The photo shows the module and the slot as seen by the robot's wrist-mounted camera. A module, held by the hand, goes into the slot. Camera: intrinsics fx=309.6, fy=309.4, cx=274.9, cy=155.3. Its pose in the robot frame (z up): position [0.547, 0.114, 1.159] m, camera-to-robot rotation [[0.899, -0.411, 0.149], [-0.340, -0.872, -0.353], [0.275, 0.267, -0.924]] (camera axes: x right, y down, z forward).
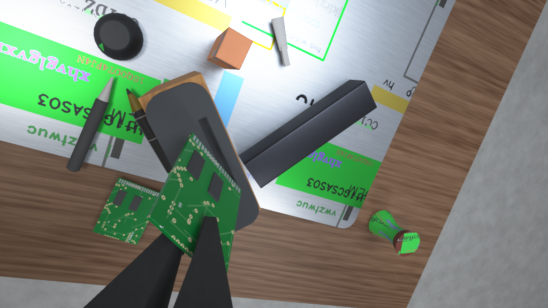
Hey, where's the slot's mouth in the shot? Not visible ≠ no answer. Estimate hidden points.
(218,155)
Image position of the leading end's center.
(217,163)
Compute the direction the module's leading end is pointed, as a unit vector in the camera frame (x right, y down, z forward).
[0.02, -0.53, 0.85]
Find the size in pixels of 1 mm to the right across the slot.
1.9
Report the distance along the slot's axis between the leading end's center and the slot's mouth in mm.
11 mm
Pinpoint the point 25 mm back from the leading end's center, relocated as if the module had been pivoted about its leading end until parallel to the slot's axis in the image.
(223,180)
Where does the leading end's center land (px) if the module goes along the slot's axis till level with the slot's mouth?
(215,157)
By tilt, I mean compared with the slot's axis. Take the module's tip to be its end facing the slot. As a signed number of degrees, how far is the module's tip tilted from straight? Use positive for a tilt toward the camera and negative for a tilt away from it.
+12°
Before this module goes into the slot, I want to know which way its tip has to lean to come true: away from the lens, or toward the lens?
Away from the lens
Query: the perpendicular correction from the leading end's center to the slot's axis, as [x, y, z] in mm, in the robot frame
[2.3, 0.2, 0.0]
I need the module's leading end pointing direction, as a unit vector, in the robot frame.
[0.36, 0.16, -0.92]
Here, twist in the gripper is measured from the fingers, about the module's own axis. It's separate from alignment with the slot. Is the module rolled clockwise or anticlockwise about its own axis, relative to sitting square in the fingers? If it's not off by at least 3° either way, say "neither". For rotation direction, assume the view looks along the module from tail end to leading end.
anticlockwise
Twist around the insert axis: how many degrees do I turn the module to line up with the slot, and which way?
13°, clockwise
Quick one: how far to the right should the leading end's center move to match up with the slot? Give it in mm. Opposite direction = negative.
2
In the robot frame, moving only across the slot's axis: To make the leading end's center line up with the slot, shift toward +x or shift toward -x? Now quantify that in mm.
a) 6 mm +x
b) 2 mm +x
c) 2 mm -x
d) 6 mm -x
b
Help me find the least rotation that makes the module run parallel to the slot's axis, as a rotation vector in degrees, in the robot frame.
[-10, 21, 0]
